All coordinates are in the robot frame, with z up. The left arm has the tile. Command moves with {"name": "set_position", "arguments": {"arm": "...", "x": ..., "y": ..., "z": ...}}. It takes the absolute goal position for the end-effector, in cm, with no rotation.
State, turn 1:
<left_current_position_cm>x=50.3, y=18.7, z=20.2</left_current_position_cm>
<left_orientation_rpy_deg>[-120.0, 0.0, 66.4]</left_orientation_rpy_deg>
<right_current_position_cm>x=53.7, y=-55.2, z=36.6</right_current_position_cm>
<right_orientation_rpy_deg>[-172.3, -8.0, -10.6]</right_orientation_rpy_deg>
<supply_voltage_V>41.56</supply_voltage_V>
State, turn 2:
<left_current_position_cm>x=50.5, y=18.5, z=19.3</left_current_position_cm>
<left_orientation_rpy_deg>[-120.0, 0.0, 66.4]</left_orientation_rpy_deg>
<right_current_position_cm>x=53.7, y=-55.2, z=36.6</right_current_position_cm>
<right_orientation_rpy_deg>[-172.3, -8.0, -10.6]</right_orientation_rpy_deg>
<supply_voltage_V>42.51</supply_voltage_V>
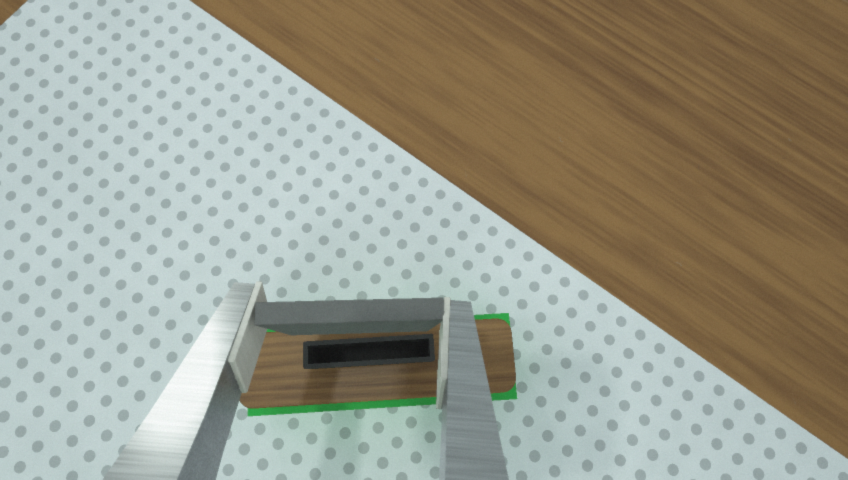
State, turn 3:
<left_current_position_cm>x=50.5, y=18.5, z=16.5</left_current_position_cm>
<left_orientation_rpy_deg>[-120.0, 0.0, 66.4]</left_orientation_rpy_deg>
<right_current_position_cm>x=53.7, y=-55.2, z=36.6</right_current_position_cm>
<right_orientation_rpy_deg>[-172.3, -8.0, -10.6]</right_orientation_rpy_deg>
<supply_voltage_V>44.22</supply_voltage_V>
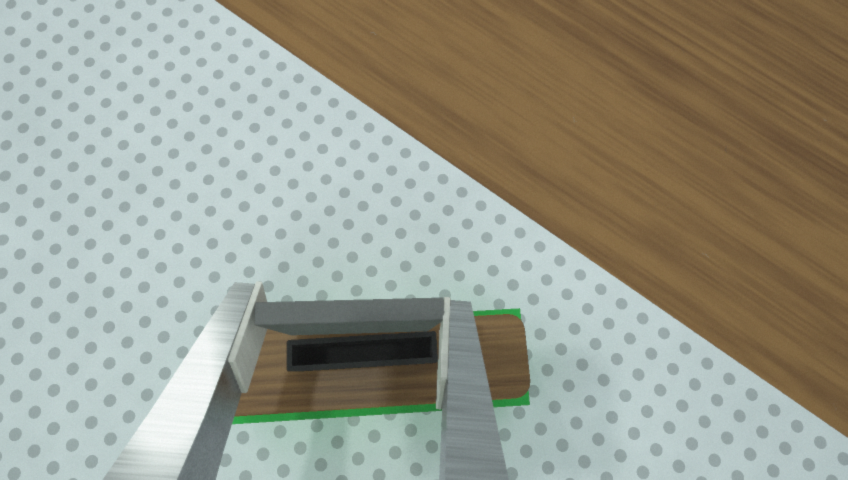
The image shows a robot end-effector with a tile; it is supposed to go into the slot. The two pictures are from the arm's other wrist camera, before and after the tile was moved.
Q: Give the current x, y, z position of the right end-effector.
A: x=53.7, y=-55.2, z=36.6
